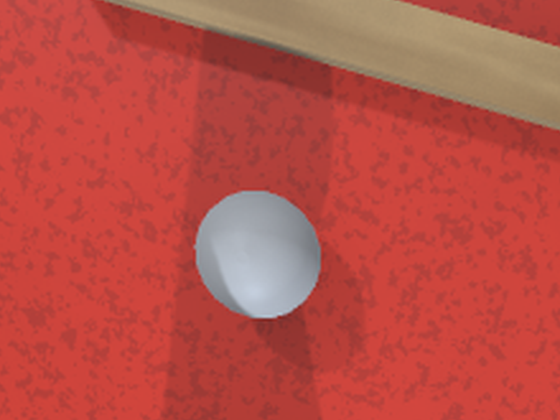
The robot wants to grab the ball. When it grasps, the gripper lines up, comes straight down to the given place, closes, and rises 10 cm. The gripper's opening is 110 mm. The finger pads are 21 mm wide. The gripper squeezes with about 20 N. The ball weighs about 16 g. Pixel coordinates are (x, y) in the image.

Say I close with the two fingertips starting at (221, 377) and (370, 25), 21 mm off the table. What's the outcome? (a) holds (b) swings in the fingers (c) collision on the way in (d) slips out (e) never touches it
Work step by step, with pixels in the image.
Way in: clear.
The fingers overlap it by 16 mm from their tips.
Width at the pads: 35 mm
Once gripped, the pads press on it about 10° from head-on.
Weight: about 16 g
Center of mass: (259, 255), 4 mm horizontally from the middle of where it's gripped
The pads can hold that.
Answer: a
